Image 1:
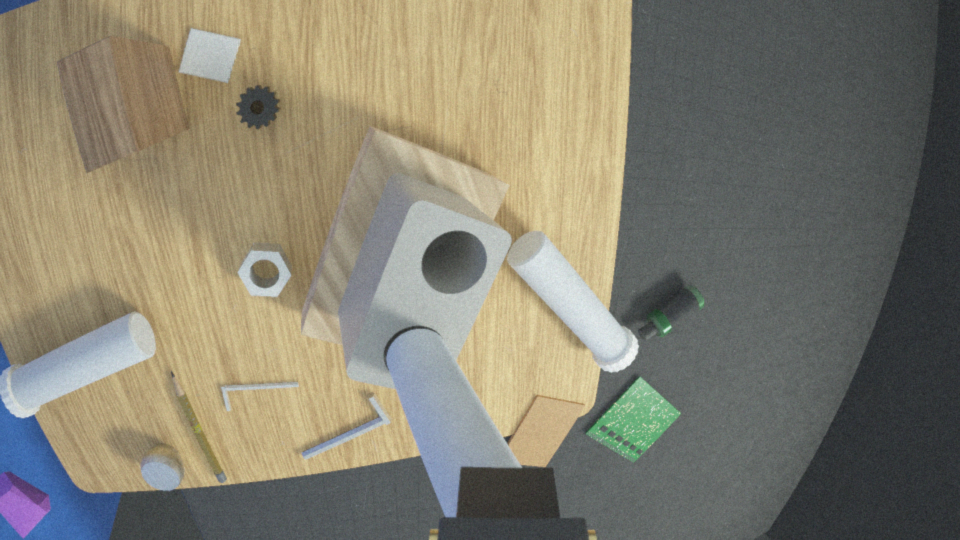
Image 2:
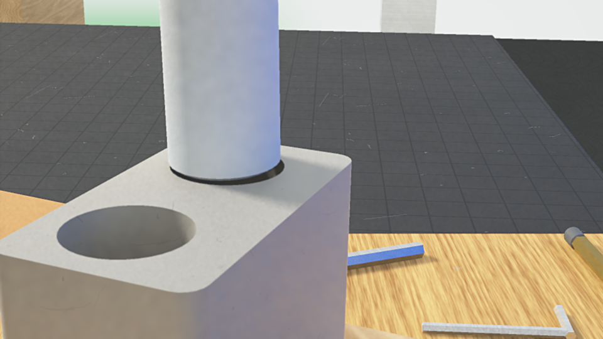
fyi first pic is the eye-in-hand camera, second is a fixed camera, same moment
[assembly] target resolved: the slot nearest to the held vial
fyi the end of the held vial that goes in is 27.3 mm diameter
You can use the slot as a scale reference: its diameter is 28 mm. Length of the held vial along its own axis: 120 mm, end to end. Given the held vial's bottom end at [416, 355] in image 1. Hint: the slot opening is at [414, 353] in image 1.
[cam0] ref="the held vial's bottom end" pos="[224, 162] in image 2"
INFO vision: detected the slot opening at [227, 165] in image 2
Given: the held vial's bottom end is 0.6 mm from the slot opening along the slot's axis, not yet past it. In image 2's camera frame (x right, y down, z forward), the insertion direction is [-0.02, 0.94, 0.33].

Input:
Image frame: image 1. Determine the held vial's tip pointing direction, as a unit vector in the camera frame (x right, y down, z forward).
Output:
[-0.35, -0.35, 0.87]
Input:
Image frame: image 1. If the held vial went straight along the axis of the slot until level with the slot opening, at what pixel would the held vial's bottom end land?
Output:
[416, 354]
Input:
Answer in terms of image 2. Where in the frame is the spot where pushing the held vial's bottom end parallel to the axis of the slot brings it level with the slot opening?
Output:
[224, 164]
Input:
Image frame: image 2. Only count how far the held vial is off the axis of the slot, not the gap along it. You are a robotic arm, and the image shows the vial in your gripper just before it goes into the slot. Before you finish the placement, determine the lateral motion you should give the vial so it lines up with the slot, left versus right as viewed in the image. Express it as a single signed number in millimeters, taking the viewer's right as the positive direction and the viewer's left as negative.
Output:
+0.6 mm
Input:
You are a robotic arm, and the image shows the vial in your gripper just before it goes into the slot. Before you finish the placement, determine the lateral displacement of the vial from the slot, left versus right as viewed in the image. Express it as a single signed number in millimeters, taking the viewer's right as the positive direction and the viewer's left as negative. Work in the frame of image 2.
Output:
-0.6 mm
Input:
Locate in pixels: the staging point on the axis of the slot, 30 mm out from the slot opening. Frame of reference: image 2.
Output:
[226, 44]
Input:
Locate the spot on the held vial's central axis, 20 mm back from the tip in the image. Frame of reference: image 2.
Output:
[221, 83]
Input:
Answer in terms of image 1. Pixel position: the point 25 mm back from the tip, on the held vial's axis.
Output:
[431, 387]
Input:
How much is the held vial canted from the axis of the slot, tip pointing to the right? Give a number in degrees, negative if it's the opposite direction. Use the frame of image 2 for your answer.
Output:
1
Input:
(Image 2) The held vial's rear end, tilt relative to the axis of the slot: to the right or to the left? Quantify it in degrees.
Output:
1 deg left
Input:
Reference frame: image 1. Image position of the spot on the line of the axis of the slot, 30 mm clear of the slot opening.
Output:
[431, 394]
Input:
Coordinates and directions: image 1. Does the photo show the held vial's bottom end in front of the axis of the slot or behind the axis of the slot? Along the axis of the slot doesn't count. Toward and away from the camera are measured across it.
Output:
Behind
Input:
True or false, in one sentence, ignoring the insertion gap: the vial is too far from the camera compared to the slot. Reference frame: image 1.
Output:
True, it is too far from the camera.
